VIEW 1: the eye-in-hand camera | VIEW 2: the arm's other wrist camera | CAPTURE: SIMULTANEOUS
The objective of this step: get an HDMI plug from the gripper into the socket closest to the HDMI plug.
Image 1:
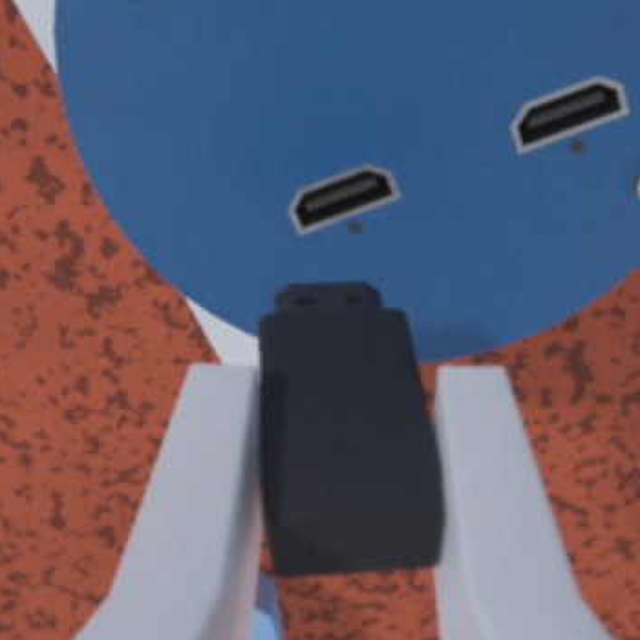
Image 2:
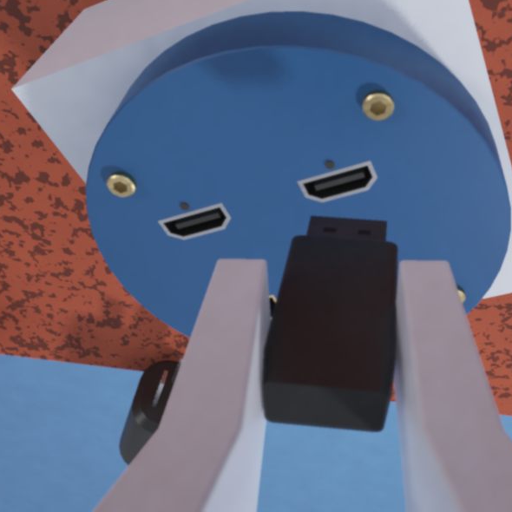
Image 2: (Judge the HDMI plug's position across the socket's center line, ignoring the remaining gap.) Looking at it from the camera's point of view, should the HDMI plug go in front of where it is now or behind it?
behind
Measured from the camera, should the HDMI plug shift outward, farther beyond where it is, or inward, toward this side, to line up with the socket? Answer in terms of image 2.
Outward
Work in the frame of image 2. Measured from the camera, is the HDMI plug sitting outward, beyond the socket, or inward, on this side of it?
Inward
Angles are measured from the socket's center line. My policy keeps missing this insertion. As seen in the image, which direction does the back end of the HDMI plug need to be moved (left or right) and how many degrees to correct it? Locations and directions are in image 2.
Right, 3 degrees
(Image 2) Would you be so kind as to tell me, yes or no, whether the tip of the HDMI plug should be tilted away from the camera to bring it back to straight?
No
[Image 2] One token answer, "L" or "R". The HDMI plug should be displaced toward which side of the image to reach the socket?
L
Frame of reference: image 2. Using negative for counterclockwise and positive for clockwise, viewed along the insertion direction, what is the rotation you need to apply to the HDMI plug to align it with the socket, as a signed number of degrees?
-22°
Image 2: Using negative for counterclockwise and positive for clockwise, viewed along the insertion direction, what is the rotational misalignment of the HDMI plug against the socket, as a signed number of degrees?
+22°
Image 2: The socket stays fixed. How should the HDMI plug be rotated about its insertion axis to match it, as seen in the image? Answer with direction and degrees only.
counterclockwise 22 degrees
